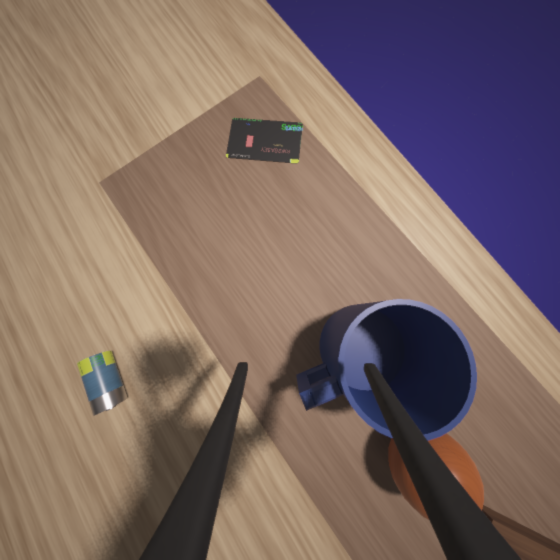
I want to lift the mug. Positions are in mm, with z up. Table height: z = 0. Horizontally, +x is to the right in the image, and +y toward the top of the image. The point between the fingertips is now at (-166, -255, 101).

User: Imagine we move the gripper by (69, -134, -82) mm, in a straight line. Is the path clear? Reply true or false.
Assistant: false

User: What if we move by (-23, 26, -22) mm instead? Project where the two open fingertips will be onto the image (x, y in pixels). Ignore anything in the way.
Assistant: (220, 315) and (313, 316)

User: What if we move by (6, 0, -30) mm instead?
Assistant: (265, 354) and (356, 355)

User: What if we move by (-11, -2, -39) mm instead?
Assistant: (241, 355) and (328, 356)

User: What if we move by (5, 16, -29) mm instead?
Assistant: (263, 330) and (353, 330)

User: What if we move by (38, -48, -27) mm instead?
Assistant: (314, 436) and (415, 438)

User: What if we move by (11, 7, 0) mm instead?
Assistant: (269, 353) and (384, 354)

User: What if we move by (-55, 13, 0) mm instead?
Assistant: (151, 339) and (262, 340)
